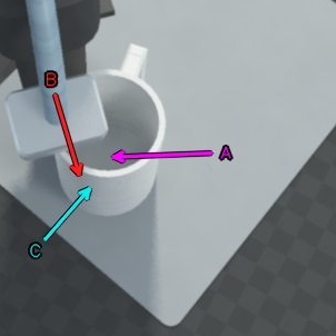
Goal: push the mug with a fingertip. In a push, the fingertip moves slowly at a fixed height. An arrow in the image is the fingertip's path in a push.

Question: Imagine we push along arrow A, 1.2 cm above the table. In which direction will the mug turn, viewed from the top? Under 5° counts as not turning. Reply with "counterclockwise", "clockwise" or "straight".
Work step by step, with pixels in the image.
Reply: The push goes from [211, 153] to [113, 156].
In the image, it goes mostly left.
The center of mass is at [110, 141]. Projected to the push's height, it's at [110, 155].
The push's line passes through the center of mass.
Pushing left, through the center of mass, slides it with almost no turn.
Answer: straight
